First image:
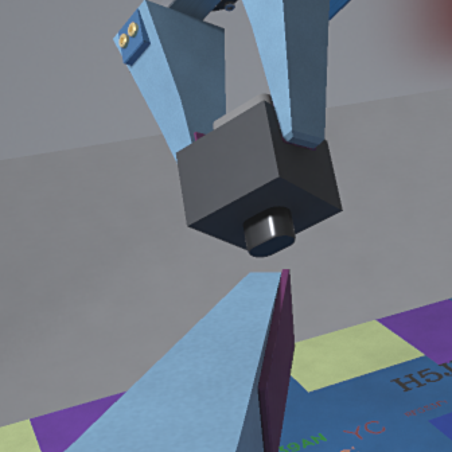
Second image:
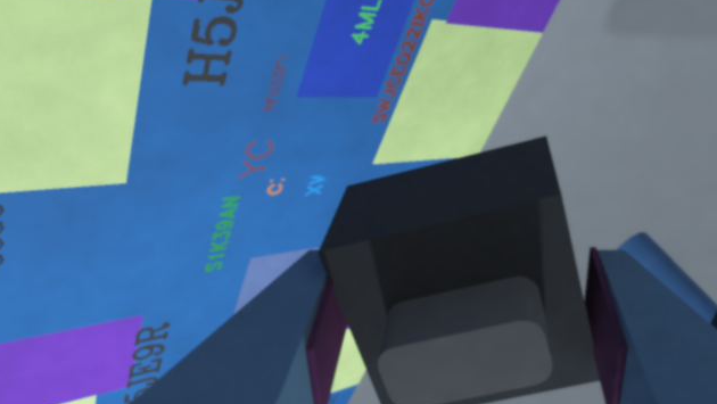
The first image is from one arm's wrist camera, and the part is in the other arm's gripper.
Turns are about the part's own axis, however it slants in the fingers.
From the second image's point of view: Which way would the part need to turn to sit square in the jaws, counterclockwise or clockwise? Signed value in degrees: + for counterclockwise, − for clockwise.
-15
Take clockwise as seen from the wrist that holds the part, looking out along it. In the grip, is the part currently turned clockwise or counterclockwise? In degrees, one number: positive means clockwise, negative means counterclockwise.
-15
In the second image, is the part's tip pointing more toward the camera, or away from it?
away
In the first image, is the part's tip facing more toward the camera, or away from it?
toward
